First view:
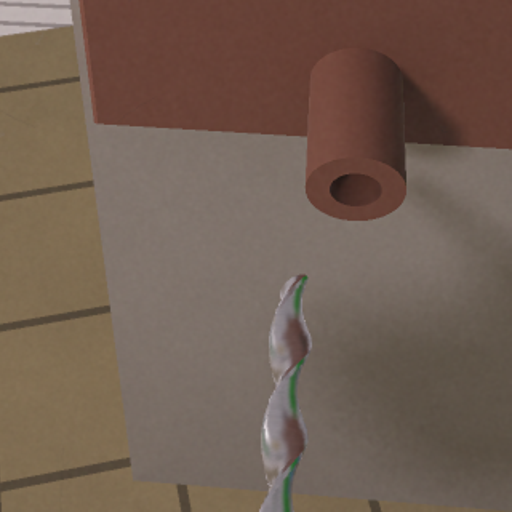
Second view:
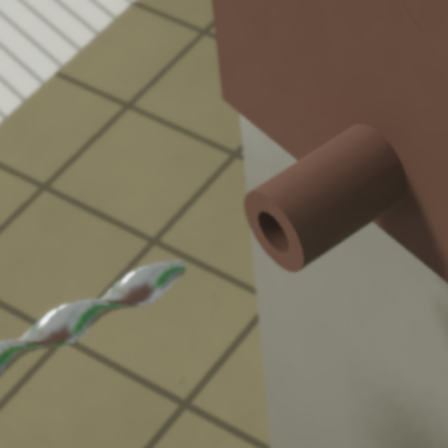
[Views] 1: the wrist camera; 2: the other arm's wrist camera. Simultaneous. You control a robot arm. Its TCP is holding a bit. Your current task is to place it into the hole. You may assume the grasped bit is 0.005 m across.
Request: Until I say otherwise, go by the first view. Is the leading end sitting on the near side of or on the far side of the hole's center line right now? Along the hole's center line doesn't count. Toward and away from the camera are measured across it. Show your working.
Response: The first view: leading end at [293, 286], hole at [355, 190]
The second view: leading end at [178, 269], hole at [273, 232]
Let g be the gap along the axis, d the offset away from the first view's camera, and s the offset to the right in the first view
s ≈ -7.2 mm
In the first view it looks 11.6 mm out along the axis: 0.78 g + 0.62 d + 0.02 s = 11.6
In the second view it looks -2.9 mm across the axis (down is positive): 0.62 d + 0.79 s = -2.9
Solving: g = 11.5 mm, d = 4.5 mm
So: far side

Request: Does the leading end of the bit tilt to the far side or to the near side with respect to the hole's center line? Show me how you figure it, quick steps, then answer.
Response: Leading end at [293, 286]
20 mm back along its center line: [285, 427]
If it were straight, that would be at [286, 442]
The difference has a component of 13.7 px to the near side
At about 4.51 px/mm, that's 13.7 / 4.51 = 3.0 mm
Its back end leans asin(3.0 / 20) = 9° that way, so its leading end points to the far side
So: far side
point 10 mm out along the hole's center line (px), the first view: [355, 256]
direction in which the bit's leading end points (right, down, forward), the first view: [0.09, -0.57, 0.82]
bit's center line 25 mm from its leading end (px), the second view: [21, 347]
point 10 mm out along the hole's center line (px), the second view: [215, 270]
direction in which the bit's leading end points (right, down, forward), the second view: [0.76, -0.45, 0.46]
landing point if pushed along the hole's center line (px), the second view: [243, 227]
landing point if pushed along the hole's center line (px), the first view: [297, 210]

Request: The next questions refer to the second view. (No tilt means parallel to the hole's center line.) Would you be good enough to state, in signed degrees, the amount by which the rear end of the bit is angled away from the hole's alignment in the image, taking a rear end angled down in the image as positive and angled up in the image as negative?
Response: -6°

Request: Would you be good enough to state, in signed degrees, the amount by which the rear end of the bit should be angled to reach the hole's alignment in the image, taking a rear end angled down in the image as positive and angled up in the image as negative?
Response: +6°
